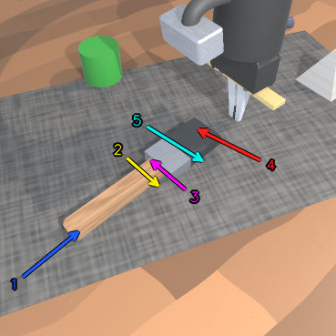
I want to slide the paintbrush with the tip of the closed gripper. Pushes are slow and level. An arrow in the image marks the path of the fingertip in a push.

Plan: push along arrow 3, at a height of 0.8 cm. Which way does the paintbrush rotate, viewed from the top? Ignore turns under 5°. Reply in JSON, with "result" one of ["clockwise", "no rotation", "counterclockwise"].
{"result": "counterclockwise"}
